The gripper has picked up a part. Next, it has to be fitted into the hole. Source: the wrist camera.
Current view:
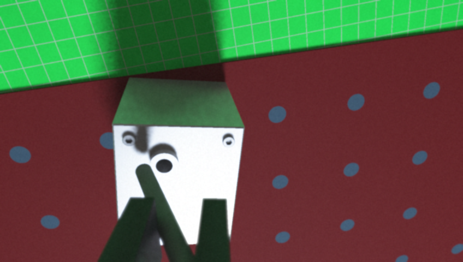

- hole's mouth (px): (164, 166)
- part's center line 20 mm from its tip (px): (156, 201)
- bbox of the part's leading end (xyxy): [135, 163, 151, 178]
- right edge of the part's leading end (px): (151, 170)
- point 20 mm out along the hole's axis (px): (162, 200)
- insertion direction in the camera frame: [-0.15, -0.44, 0.89]
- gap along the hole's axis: 3.1 mm
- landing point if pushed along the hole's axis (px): (144, 166)
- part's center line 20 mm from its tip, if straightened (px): (138, 207)

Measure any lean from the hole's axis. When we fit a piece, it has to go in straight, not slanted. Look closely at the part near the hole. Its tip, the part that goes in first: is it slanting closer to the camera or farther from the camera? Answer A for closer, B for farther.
B

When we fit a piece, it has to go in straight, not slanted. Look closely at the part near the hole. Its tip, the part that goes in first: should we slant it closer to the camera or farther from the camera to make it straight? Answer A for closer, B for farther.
A

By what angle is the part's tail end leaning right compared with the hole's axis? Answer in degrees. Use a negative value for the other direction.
14.9

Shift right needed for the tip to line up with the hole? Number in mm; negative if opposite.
6.9
